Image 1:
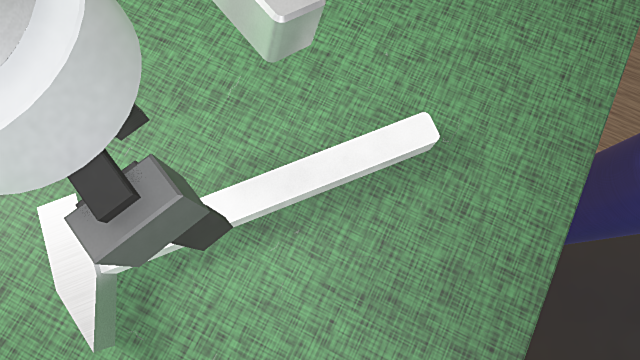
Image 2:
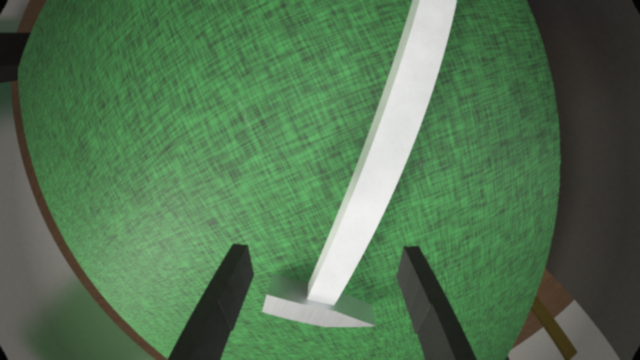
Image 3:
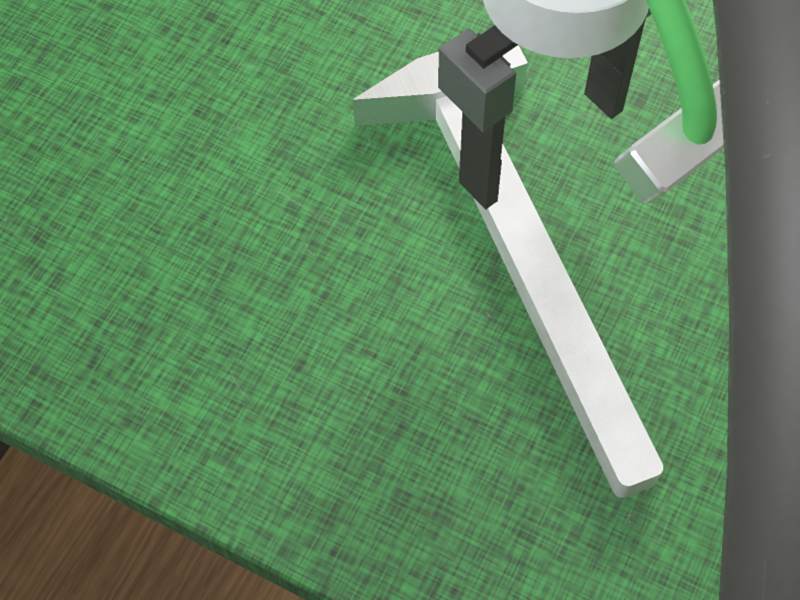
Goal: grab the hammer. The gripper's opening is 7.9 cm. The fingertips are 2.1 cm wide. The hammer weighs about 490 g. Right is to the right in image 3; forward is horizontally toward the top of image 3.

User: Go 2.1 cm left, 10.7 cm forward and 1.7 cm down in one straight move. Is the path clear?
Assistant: Yes
